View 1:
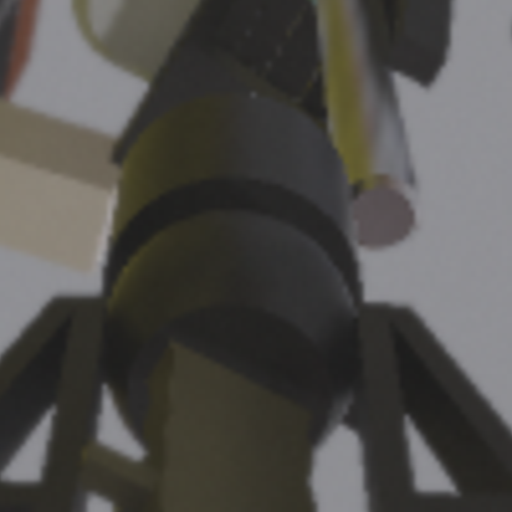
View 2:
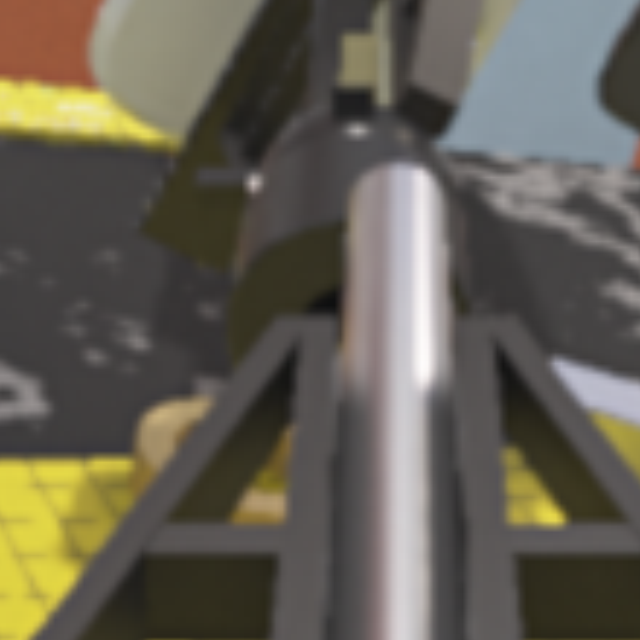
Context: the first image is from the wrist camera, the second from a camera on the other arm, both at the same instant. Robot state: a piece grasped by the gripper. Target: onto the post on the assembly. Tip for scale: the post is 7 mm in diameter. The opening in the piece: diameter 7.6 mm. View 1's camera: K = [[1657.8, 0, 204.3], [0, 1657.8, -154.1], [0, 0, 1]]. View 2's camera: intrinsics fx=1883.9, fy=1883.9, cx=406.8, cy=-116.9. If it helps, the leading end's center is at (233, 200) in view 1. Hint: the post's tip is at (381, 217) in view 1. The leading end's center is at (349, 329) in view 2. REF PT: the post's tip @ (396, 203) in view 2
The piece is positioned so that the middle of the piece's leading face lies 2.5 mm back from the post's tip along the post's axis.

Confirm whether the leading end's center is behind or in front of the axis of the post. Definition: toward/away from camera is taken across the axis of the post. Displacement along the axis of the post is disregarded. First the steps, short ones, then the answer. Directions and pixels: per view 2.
View 2: leading end at (349, 329), post at (396, 203)
View 1: leading end at (233, 200), post at (381, 217)
Let g be the gap along the axis, d the offset away from view 2's camera, and s the offset to the right in view 2
s ≈ -3.3 mm
In view 2 it looks -9.6 mm out along the axis: 0.45 g - 0.89 d - 0.02 s = -9.6
In view 1 it looks -11.6 mm across the axis (right is positive): -0.79 d + 0.61 s = -11.6
Solving: g = 2.5 mm, d = 12.1 mm
Final answer: Behind
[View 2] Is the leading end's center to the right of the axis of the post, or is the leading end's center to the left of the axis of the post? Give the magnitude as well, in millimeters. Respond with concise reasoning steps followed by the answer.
Leading end at (349, 329), post at (396, 203)
Gap along the axis ≈ 2.5 mm
Pushed straight on, it lands at (348, 346)
Its miss has a component of 44.6 px to the left
Scale that way ≈ 13.33 px/mm
Offset = 44.6 / 13.33 = 3.3 mm
Final answer: 3.3 mm left
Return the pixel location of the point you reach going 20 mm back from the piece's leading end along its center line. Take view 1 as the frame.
(231, 331)
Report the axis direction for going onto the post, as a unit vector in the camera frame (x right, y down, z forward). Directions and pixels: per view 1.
[0.03, -0.25, 0.97]
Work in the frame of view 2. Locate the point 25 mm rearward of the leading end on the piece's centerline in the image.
(356, 185)
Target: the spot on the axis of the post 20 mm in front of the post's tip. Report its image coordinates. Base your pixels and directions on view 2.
(396, 95)
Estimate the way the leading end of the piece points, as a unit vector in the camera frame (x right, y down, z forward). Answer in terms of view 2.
[0.01, 0.29, -0.96]
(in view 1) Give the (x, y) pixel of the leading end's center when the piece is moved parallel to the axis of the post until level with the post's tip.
(234, 186)
